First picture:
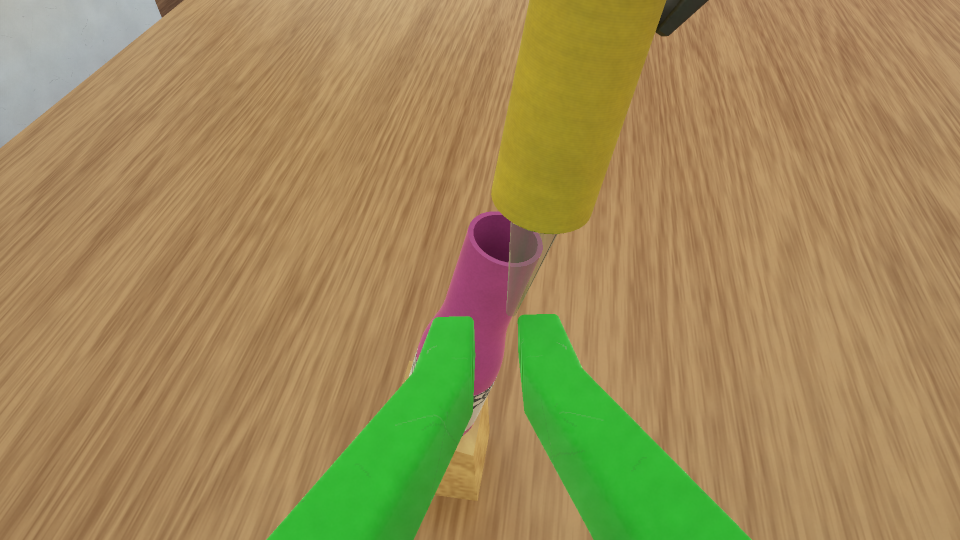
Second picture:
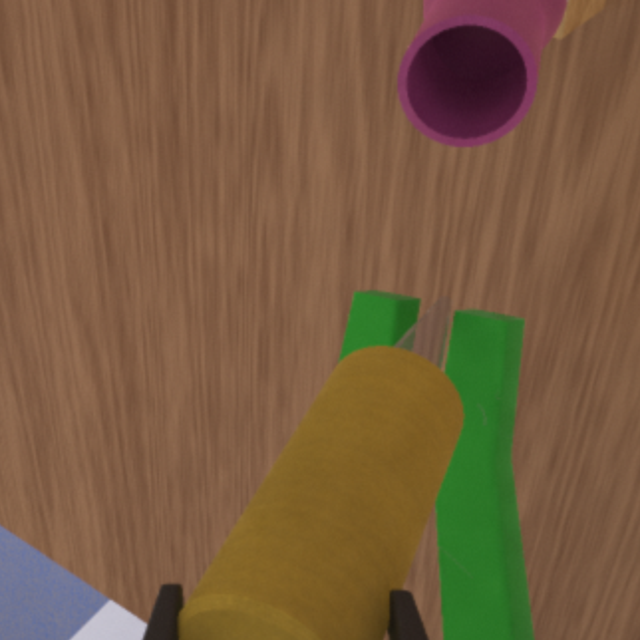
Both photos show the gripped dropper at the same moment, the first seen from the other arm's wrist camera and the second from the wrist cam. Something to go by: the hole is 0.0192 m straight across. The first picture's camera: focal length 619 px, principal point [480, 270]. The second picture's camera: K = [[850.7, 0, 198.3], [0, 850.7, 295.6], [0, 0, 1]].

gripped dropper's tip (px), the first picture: [511, 312]
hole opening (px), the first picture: [505, 238]
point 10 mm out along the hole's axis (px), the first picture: [515, 212]
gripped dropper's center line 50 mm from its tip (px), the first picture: [561, 126]
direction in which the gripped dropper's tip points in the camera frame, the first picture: [-0.15, 0.71, 0.69]
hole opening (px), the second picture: [465, 83]
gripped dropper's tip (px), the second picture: [445, 301]
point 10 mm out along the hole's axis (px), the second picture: [458, 103]
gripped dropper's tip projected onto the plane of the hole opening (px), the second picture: [452, 273]
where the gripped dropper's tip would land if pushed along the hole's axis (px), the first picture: [499, 338]

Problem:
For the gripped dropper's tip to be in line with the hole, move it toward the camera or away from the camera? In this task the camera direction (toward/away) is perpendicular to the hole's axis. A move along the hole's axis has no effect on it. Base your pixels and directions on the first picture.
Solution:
away

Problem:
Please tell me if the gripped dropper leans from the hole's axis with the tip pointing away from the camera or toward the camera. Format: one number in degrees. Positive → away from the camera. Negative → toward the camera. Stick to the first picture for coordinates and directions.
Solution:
-1.3

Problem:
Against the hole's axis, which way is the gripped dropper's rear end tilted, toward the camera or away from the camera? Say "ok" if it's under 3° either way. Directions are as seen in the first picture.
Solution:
ok

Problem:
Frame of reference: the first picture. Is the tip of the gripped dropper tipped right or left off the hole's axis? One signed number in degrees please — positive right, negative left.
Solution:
6.4

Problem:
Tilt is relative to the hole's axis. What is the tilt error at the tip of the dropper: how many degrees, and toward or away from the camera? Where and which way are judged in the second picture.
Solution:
1.6° away from the camera

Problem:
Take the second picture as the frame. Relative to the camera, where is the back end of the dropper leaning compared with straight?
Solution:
Toward the camera

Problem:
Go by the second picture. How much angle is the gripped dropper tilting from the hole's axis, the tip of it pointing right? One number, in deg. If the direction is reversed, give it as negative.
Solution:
6.3

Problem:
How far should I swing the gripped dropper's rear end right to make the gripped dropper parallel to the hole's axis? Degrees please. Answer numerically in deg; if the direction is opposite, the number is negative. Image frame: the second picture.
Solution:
6.3
